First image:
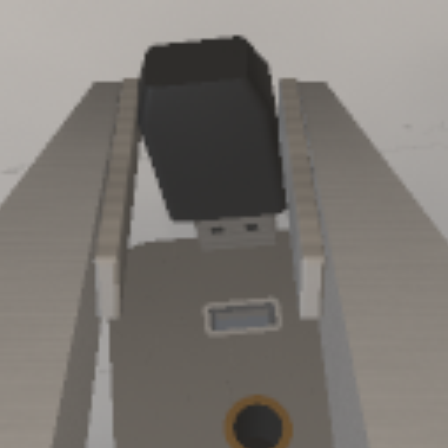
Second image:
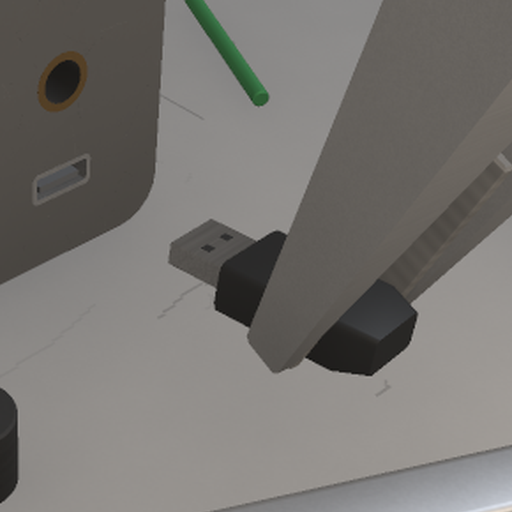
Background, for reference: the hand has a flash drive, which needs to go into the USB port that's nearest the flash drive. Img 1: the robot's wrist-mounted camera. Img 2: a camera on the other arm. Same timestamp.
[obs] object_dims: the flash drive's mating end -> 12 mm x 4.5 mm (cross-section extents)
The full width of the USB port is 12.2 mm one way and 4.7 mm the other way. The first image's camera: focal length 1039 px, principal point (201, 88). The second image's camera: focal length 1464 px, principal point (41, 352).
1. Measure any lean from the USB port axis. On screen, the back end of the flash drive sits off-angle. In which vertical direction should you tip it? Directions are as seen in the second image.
Down
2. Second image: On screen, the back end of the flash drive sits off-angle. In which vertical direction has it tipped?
Up
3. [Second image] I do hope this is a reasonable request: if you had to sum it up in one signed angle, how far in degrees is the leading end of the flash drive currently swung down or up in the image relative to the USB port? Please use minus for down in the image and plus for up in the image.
-6°
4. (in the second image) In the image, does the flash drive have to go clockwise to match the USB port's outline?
No.
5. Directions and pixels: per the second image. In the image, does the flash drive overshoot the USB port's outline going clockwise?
Yes.
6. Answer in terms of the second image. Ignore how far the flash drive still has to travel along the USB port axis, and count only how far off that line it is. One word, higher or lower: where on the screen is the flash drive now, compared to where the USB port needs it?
higher
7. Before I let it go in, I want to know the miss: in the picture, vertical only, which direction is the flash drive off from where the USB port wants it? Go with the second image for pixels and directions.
Up
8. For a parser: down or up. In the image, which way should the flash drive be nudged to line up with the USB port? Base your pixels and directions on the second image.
down
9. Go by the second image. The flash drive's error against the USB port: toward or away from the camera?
Toward
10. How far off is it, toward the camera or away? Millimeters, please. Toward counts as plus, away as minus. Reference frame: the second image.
+1 mm
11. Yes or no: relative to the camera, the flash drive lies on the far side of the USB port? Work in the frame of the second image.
No
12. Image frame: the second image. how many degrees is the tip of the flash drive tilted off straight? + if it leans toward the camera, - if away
+7°
